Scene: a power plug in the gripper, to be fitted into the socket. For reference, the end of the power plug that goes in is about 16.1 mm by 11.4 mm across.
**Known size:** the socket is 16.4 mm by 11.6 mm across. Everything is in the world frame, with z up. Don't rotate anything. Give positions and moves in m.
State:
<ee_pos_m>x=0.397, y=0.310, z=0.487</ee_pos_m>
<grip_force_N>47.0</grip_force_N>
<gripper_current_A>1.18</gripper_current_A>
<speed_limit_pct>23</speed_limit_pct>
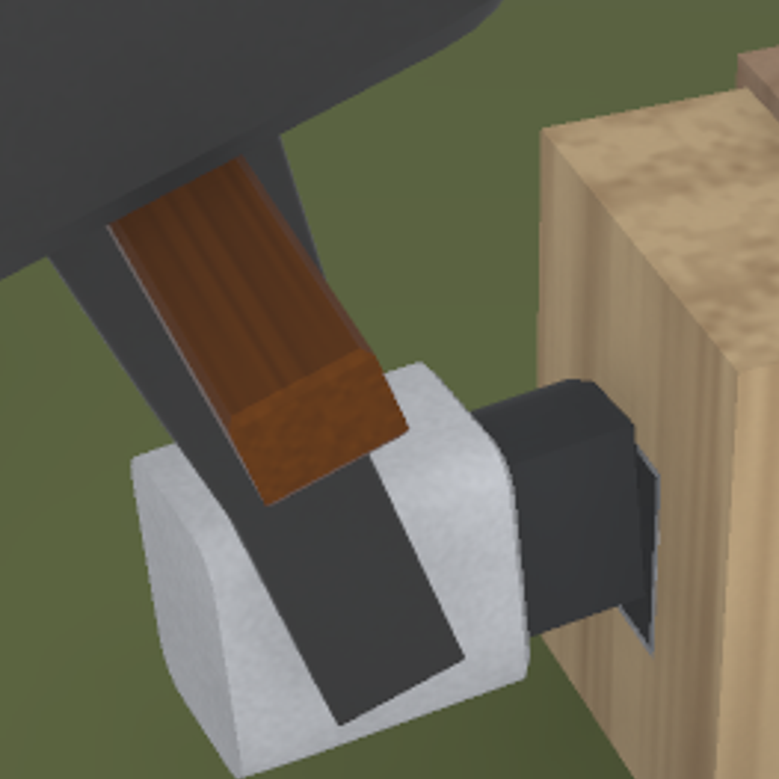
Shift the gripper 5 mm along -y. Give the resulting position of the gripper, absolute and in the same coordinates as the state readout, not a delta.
x=0.397, y=0.305, z=0.487
